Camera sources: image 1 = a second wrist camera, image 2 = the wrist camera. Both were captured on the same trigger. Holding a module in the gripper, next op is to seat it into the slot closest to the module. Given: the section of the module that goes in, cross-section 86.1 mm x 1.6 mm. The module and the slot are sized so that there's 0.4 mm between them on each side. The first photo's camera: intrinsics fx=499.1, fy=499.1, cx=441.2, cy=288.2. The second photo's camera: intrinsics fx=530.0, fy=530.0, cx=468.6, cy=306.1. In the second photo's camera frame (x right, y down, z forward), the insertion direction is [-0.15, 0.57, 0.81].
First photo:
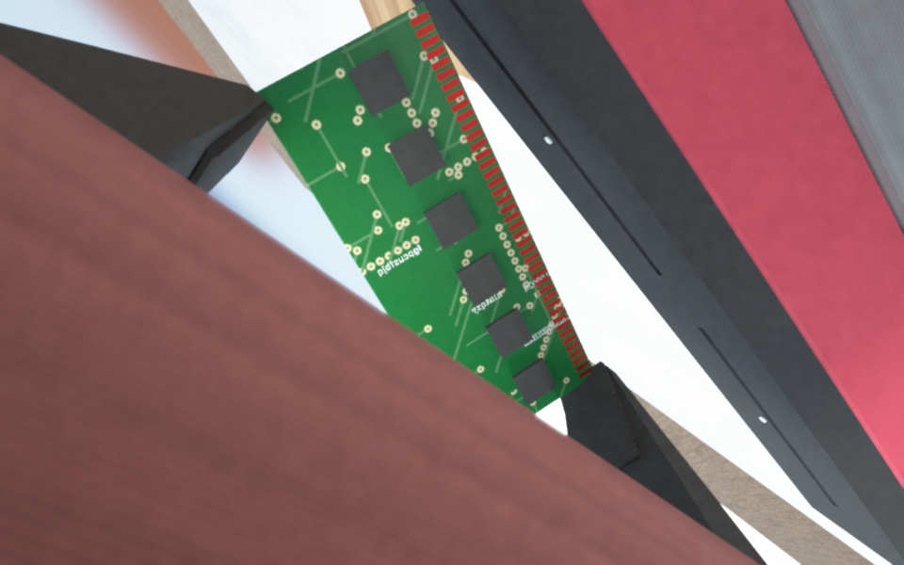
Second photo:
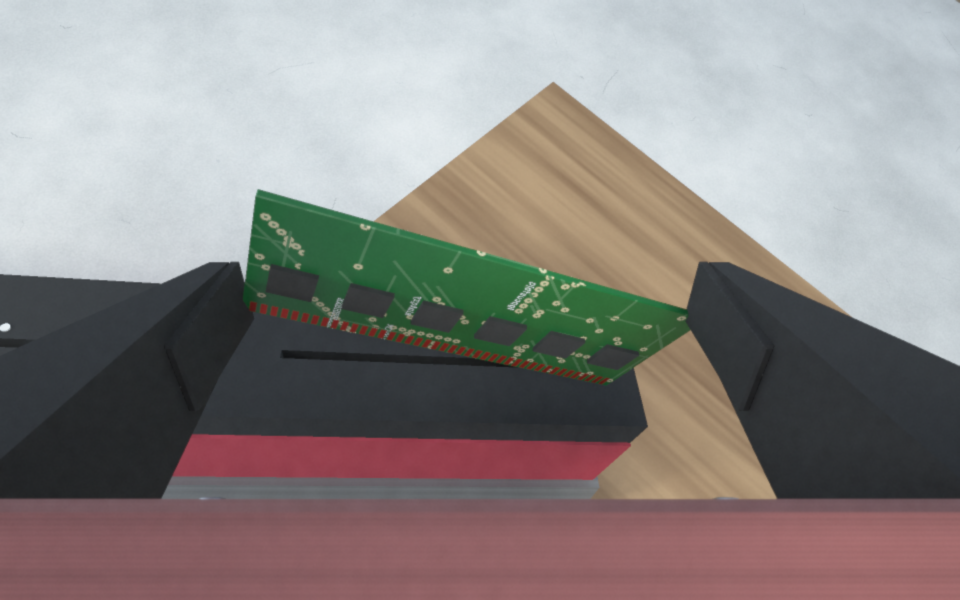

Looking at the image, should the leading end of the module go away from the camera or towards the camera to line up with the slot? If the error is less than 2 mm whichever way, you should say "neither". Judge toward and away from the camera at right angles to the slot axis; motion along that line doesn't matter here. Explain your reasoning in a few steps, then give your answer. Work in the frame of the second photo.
The second photo: leading end at [445, 349], slot at [453, 361]
The first photo: leading end at [521, 215], slot at [556, 138]
Let g be the gap along the axis, d the offset away from the second photo's camera, and s the offset to the right in the second photo
s ≈ -2.7 mm
In the second photo it looks 2.1 mm out along the axis: 0.5 g + 0.87 d + 0.02 s = 2.1
In the first photo it looks 15.1 mm out along the axis: 0.94 g + 0.3 d - 0.16 s = 15.1
Solving: g = 18.1 mm, d = -8.0 mm
Answer: Away

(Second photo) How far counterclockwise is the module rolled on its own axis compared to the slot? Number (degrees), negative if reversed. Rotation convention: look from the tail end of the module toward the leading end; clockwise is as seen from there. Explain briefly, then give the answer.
Across its leading end, its midline runs from [253, 308] to [598, 381]
Matched to the slot, that would run from [251, 315] to [597, 375]
So it's rolled about 2° clockwise
Answer: -2

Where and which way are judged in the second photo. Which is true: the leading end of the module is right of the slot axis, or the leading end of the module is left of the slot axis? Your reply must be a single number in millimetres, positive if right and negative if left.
-2.7

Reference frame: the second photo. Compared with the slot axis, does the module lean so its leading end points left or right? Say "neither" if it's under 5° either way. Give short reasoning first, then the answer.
Leading end at [445, 349]
30 mm back along its center line: [504, 276]
If it were straight, that would be at [464, 265]
The difference has a component of 41.5 px right
At about 5.55 px/mm, that's 41.5 / 5.55 = 7.5 mm
Its tail end leans asin(7.5 / 30) = 14° that way, so its leading end points left
Answer: Left
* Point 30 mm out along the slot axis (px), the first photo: [457, 235]
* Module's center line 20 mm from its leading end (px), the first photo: [439, 264]
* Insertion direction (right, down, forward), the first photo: [0.72, -0.70, -0.01]
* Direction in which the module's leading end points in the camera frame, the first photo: [0.85, -0.52, 0.11]
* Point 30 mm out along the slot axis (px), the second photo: [471, 293]
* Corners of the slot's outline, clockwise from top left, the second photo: [287, 350], [605, 363], [607, 371], [285, 358]
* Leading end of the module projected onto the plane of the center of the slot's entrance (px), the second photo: [436, 385]
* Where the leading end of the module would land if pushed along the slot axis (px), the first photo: [584, 153]

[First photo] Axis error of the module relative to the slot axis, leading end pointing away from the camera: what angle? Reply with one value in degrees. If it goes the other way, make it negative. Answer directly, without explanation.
7

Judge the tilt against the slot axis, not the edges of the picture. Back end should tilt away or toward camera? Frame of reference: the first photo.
away

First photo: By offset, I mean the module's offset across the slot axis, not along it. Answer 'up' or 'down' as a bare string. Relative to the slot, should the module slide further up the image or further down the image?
up
